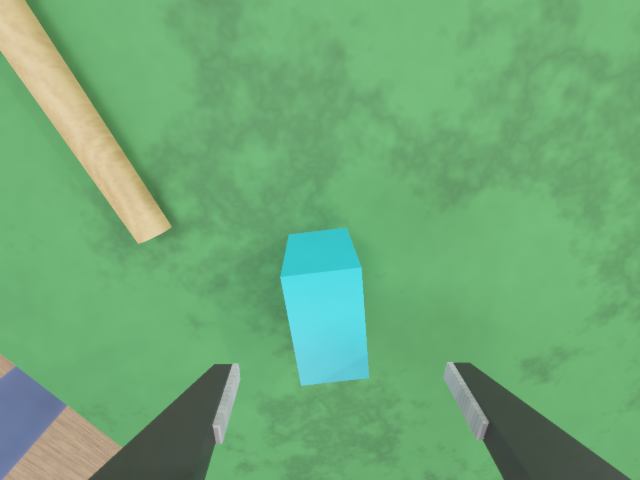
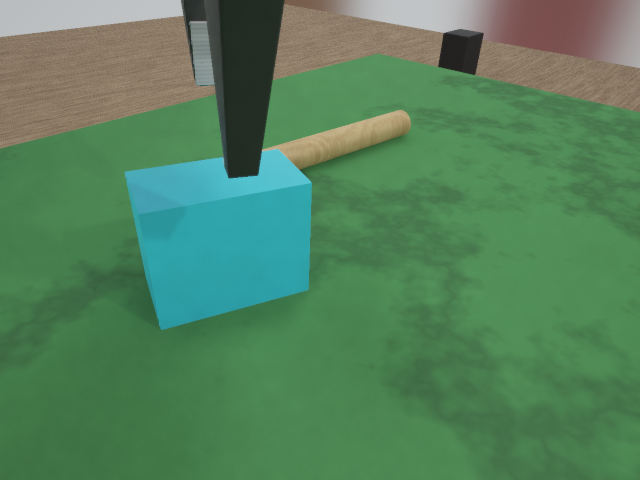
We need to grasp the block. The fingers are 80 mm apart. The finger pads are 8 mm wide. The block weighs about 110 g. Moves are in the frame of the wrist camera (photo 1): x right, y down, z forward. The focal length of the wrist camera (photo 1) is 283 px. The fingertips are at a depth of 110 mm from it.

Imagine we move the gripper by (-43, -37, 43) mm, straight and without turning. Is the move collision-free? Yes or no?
No

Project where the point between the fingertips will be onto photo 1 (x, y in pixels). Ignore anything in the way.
(257, 266)

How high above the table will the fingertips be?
23 mm
